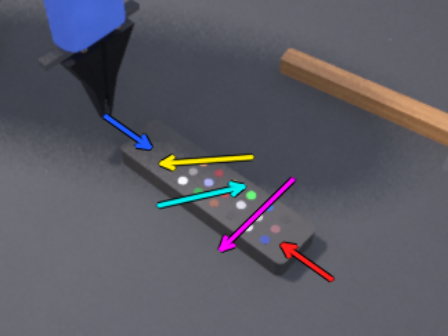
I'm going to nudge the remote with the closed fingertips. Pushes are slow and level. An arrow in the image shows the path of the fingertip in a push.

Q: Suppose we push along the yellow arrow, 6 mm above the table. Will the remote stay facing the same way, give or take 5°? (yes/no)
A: no
